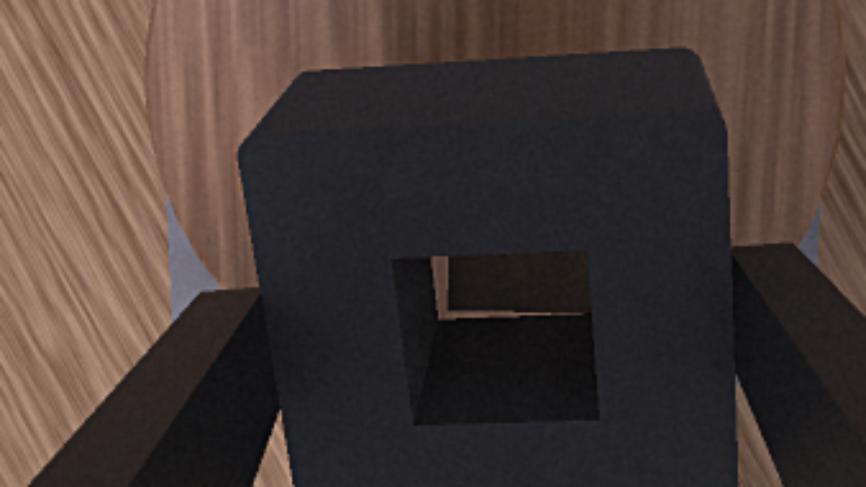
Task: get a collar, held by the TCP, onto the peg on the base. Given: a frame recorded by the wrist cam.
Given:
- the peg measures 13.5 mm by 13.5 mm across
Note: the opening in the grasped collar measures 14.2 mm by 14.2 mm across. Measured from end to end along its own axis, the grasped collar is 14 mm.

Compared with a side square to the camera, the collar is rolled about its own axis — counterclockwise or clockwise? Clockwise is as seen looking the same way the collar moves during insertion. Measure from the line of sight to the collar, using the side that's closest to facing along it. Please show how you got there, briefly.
Across its leading end, its midline runs from (317,253) to (708,235)
Square to the camera, that would run from (316,217) to (705,271)
So it's rolled about 12° counterclockwise
Final answer: Counterclockwise
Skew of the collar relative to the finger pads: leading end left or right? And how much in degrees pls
Right, 5°
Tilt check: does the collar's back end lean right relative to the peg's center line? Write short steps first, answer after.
Leading end at (509,244)
10 mm back along its center line: (501,307)
If it were straight, that would be at (511,295)
The difference has a component of 9.9 px left
At about 12.83 px/mm, that's 9.9 / 12.83 = 0.8 mm
Its back end leans asin(0.8 / 10) = 5° that way, so its leading end points right
Final answer: No
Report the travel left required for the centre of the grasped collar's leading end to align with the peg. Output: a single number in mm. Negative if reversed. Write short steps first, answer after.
Leading end at (509,244), peg at (521,242)
Gap along the axis ≈ 3.5 mm
Pushed straight on, it lands at (509,229)
Its miss has a component of 11.7 px left
Scale that way ≈ 10.94 px/mm
Offset = 11.7 / 10.94 = 1.1 mm
Final answer: -1.1
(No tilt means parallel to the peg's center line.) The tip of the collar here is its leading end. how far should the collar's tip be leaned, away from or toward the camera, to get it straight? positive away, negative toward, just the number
+6°
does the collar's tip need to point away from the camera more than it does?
yes
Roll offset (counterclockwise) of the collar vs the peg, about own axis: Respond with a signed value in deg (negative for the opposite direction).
6
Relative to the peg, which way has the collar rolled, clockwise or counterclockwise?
Counterclockwise
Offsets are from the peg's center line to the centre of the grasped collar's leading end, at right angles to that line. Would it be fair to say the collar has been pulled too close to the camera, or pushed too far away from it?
pulled
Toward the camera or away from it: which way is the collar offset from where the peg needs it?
Toward
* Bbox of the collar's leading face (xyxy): [290, 45, 714, 418]
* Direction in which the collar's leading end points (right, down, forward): [0.06, -0.26, 0.96]
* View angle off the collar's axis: 29°
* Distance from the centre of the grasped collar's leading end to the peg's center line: 1.7 mm
